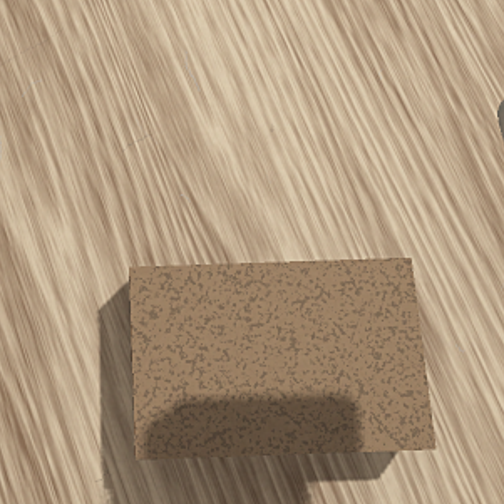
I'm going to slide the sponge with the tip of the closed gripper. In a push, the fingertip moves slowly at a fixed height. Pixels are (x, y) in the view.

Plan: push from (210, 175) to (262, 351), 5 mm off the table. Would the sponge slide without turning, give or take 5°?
Yes
